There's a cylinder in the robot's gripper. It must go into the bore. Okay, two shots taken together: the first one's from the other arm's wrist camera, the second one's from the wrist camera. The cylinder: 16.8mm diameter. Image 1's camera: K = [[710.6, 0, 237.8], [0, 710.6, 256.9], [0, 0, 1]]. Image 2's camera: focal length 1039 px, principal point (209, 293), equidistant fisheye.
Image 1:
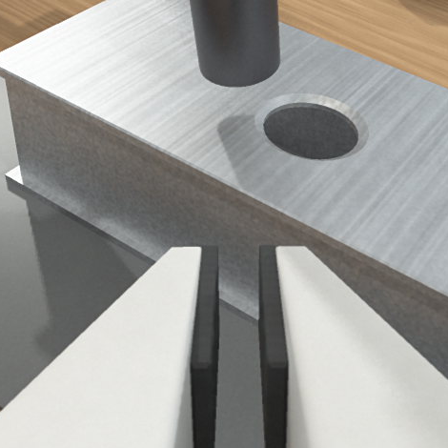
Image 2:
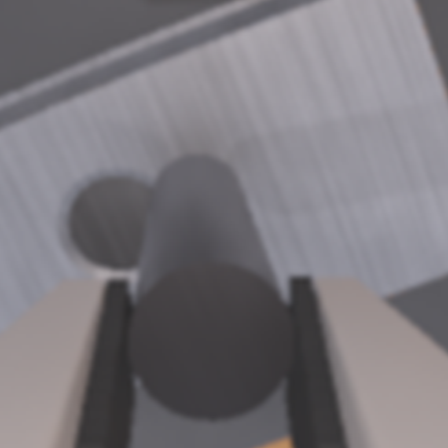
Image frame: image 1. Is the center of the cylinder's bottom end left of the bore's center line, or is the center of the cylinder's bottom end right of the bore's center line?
left
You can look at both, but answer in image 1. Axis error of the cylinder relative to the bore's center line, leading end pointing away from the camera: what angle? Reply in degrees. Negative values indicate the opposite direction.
6
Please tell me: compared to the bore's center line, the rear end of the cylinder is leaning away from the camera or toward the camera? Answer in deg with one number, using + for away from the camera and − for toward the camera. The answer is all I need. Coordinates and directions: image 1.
-6
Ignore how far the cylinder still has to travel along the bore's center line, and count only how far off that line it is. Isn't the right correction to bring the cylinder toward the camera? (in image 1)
Yes
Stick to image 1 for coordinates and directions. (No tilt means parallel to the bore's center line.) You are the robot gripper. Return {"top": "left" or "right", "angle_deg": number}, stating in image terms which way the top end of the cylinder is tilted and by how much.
{"top": "left", "angle_deg": 9}
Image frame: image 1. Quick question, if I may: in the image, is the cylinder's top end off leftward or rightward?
It is off 9° leftward.
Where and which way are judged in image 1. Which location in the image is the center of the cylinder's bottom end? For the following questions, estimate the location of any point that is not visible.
(239, 62)
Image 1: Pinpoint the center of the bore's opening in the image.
(311, 125)
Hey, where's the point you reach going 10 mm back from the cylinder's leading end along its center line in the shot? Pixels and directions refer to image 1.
(235, 18)
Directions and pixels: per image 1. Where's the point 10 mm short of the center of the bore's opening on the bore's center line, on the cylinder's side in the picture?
(319, 83)
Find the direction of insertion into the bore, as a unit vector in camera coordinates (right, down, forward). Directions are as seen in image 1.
[-0.09, 0.70, 0.71]
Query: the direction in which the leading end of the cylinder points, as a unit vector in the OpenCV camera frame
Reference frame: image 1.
[0.08, 0.64, 0.77]
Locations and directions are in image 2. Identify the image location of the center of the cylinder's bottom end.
(197, 199)
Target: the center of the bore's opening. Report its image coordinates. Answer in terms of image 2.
(118, 226)
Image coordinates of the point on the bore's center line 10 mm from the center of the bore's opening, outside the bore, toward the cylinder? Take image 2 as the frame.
(114, 247)
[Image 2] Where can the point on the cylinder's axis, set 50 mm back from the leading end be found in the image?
(203, 260)
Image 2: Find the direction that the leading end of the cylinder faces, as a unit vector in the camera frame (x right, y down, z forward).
[-0.03, -0.25, 0.97]
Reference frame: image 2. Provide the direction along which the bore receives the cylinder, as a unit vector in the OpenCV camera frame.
[0.00, -0.43, 0.90]
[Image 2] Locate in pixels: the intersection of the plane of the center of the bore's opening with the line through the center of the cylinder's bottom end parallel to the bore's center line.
(197, 183)
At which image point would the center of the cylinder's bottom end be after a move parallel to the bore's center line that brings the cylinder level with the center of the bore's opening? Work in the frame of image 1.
(236, 98)
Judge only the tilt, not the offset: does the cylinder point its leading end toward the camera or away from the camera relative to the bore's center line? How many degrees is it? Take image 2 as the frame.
away, 11 degrees
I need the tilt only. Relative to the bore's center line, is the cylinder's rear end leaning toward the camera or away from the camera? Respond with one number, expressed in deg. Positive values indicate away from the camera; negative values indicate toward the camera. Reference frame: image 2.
-11
